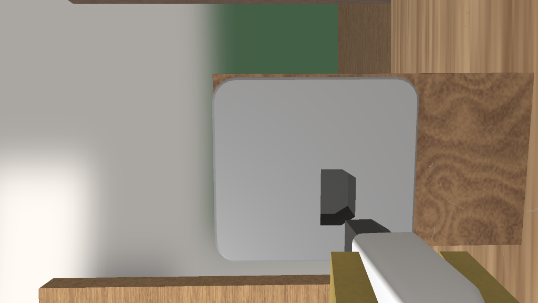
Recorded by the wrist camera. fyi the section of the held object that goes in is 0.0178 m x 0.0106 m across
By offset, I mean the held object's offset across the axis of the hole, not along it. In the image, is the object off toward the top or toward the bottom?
Bottom

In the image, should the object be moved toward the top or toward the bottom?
Top

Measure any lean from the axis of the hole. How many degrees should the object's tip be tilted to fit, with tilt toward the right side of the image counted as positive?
4°

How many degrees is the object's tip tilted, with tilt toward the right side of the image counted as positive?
-4°

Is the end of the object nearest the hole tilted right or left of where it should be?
left
